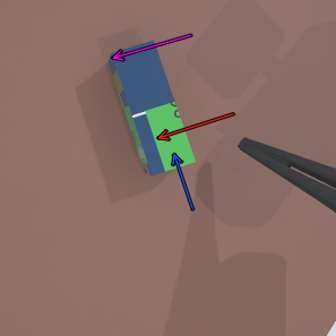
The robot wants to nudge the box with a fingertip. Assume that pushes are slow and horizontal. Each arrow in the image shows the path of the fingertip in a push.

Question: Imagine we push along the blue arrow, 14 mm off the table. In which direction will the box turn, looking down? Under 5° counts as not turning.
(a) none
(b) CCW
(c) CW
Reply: a
